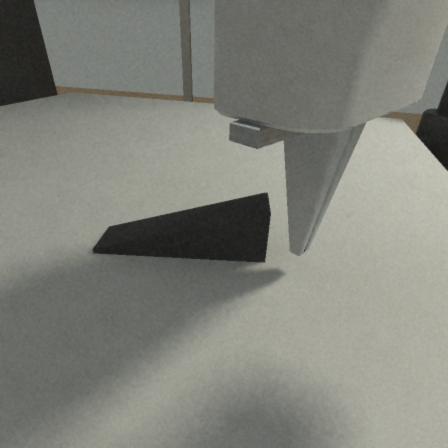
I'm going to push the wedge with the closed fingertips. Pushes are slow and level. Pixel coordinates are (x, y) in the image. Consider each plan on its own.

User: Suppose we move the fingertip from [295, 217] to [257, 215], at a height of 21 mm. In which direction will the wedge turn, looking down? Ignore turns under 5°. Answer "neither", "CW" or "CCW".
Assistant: neither

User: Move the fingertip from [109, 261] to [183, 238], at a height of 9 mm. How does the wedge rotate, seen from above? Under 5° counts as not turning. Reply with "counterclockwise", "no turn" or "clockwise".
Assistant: clockwise

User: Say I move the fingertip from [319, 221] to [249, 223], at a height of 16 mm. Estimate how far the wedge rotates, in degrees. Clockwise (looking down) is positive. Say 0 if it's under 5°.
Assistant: 0

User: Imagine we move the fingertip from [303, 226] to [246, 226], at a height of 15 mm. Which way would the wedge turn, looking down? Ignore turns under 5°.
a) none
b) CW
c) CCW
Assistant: a

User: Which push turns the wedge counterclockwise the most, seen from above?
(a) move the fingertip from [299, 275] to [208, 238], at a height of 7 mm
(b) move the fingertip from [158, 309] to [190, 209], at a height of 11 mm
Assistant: (a)
